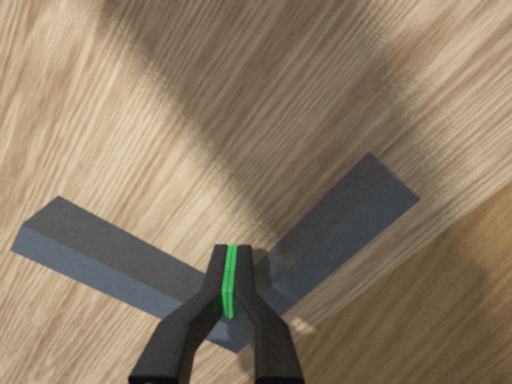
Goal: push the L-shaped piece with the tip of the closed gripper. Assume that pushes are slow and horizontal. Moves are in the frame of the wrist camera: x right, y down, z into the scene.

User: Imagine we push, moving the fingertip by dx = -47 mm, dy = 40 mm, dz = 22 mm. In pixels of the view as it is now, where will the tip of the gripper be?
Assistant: (154, 318)

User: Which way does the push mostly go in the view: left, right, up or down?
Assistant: left

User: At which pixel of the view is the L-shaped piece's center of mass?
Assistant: (223, 267)

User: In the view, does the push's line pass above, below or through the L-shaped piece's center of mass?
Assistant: Through it

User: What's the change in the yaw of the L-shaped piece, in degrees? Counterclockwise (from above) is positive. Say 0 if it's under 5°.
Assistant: 0

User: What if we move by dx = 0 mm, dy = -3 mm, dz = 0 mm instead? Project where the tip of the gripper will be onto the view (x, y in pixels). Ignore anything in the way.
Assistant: (233, 252)
